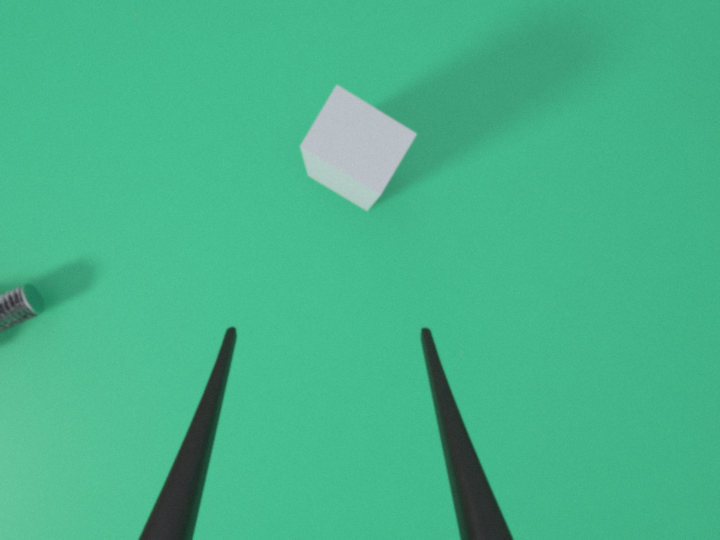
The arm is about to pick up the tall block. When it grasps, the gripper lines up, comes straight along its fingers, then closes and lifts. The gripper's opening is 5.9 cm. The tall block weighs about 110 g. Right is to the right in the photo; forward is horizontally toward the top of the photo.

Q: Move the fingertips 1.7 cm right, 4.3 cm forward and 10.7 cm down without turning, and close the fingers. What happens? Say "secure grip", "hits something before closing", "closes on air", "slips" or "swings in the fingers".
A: closes on air

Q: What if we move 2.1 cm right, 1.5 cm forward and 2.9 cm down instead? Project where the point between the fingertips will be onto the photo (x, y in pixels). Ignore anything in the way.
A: [385, 283]

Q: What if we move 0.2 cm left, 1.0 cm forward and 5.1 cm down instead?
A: [323, 292]
